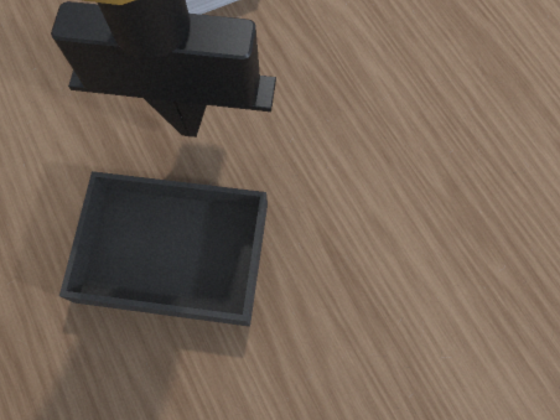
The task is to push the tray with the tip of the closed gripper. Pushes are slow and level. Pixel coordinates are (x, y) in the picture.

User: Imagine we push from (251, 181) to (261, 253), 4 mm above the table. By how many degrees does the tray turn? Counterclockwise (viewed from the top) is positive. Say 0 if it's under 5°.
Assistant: -27
